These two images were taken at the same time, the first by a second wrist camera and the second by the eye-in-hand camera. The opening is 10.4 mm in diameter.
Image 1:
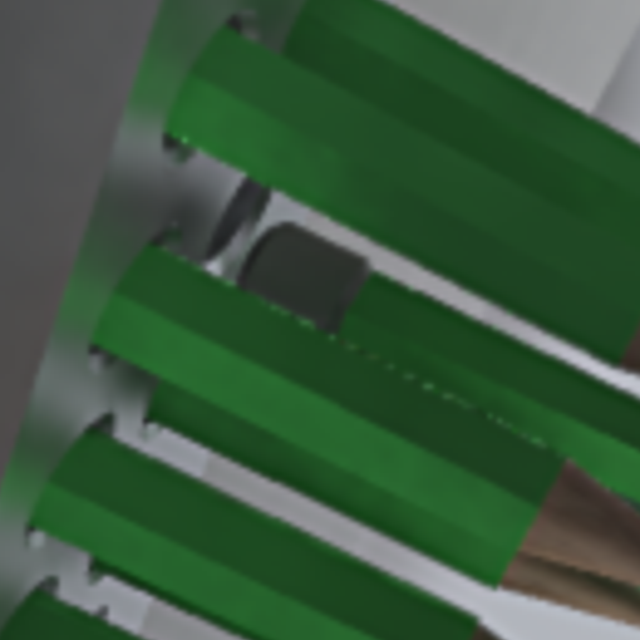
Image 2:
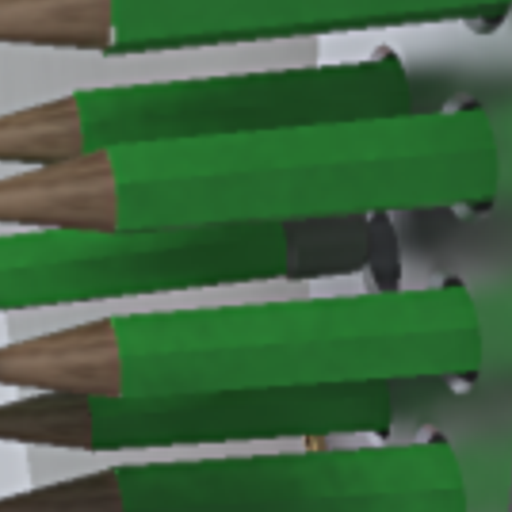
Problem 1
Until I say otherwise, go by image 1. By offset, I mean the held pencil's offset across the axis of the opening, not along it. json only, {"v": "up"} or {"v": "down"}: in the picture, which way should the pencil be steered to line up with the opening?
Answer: {"v": "up"}
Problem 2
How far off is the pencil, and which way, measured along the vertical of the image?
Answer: 3.4 mm toward the bottom
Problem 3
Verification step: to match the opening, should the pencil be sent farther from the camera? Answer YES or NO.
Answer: NO
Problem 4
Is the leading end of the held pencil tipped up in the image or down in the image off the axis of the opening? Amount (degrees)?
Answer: 2° down
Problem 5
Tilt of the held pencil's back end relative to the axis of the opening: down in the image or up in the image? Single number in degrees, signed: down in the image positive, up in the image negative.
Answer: -2
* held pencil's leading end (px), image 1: (254, 264)
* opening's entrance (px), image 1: (243, 213)
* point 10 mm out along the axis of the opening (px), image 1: (356, 272)
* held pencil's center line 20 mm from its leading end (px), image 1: (476, 370)
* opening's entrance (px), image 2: (377, 254)
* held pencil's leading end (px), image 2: (359, 230)
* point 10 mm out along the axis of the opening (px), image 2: (285, 262)
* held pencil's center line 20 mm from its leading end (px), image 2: (173, 252)
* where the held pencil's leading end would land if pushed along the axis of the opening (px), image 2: (381, 228)
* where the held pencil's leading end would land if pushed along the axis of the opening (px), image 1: (227, 251)
